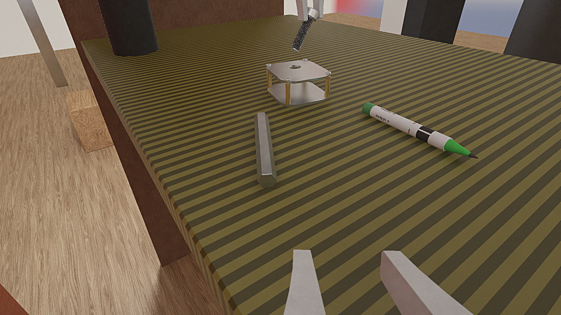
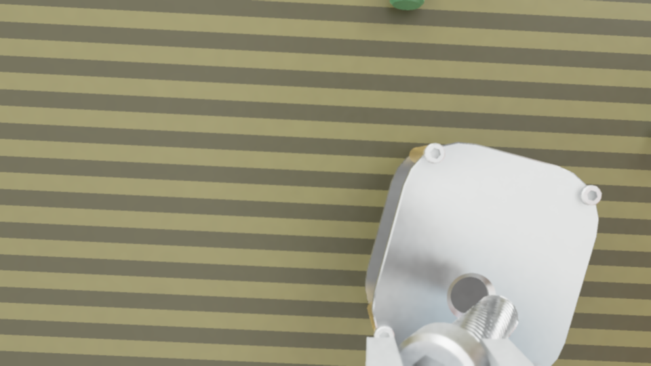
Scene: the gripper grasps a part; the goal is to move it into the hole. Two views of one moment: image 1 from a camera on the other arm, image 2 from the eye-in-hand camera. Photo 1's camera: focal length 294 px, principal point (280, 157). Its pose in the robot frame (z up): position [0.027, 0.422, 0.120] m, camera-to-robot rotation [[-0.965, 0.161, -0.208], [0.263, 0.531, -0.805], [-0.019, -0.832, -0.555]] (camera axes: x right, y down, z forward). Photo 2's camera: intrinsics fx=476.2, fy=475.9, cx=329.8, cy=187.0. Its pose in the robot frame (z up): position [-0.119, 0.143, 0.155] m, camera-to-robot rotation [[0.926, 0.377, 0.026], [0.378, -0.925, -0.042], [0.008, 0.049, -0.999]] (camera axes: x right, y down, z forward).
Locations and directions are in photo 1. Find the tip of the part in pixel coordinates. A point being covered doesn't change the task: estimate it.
(294, 50)

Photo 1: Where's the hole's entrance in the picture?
(294, 66)

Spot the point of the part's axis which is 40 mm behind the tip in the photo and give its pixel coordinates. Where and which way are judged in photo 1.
(311, 12)

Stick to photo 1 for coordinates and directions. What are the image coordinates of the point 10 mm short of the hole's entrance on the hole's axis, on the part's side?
(294, 57)

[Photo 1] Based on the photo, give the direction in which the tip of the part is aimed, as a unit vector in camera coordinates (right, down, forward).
[-0.42, 0.89, 0.18]

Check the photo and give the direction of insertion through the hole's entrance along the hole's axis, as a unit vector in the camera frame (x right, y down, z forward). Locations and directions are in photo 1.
[0.02, 0.83, 0.55]

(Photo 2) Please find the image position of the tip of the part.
(497, 314)

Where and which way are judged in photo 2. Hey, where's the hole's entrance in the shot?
(471, 297)

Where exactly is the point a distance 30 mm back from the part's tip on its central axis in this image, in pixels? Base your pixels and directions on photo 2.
(455, 357)

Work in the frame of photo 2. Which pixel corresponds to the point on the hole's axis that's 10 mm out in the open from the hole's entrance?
(483, 308)

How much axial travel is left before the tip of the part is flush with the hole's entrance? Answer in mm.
17.5 mm

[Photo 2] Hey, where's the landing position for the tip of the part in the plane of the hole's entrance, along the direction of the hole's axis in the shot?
(474, 294)

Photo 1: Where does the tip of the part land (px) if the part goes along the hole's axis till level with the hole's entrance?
(294, 67)

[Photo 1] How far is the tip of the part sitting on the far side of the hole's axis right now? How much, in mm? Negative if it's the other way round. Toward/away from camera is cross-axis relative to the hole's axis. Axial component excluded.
-1.2

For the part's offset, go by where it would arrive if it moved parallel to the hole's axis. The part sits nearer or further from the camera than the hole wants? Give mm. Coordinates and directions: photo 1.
Nearer, 1.2 mm.

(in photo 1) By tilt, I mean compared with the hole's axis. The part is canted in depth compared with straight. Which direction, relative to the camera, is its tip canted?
Toward the camera

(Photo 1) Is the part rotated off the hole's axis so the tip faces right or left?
Left

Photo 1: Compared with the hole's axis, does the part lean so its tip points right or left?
Left

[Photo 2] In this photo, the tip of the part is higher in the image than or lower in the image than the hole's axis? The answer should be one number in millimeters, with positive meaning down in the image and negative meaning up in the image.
-0.8

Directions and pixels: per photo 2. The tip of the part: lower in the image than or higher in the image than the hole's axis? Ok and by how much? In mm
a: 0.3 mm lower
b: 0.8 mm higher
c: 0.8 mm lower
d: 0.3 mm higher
b

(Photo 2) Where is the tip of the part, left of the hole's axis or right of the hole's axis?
Right
